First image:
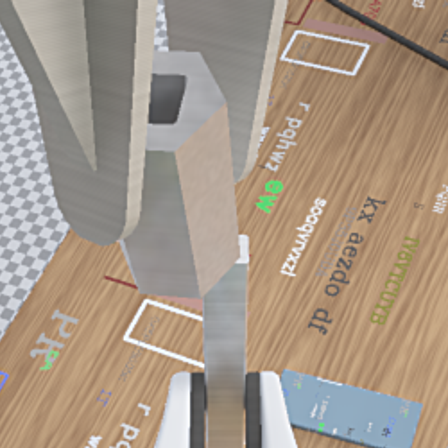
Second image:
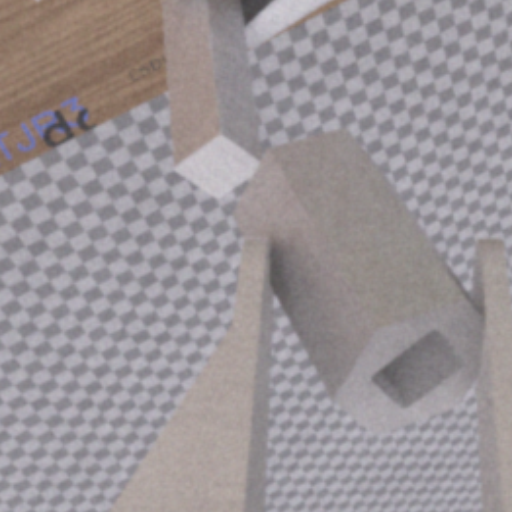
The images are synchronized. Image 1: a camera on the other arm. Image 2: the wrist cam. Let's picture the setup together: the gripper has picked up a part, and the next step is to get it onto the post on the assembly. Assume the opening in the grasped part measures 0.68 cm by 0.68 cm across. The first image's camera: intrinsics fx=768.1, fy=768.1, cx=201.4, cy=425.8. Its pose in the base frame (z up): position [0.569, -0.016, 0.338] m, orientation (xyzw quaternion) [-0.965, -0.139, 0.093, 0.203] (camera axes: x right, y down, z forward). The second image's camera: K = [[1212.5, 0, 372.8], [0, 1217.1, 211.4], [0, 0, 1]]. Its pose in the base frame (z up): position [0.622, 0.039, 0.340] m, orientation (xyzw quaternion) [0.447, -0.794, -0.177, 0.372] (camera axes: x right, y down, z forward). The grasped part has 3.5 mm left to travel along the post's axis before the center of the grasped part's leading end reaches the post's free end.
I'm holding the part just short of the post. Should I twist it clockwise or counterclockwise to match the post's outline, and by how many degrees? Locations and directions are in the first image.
Counterclockwise, 10 degrees.
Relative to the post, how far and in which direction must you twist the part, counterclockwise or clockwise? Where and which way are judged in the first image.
Twist it 10° counterclockwise.
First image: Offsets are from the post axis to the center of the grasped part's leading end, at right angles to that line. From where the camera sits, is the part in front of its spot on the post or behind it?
in front
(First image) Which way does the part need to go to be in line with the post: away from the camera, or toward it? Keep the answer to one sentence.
It needs to go away from the camera.
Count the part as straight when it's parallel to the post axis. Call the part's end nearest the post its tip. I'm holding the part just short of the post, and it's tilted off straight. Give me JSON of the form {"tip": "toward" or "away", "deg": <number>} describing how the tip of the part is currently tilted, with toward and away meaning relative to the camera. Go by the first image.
{"tip": "away", "deg": 16}
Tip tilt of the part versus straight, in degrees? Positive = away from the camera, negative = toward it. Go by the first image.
+16°
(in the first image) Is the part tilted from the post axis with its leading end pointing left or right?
Right
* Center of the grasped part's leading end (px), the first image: (180, 253)
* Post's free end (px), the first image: (224, 249)
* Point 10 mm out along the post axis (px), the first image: (224, 182)
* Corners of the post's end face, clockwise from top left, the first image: (201, 235), (247, 235), (248, 263), (200, 263)
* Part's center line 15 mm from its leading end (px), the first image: (162, 167)
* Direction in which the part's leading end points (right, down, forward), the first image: [0.10, 0.43, 0.90]
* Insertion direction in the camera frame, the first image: [0.02, 0.66, 0.75]
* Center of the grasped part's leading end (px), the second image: (307, 190)
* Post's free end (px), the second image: (219, 167)
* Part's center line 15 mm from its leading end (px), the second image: (372, 295)
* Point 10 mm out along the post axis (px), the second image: (228, 247)
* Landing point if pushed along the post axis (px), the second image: (303, 164)
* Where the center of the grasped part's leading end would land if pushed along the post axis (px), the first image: (181, 276)
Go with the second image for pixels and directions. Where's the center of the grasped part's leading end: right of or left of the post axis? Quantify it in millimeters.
8.0 mm right
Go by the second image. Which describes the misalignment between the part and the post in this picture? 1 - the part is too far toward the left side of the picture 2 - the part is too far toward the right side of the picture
2
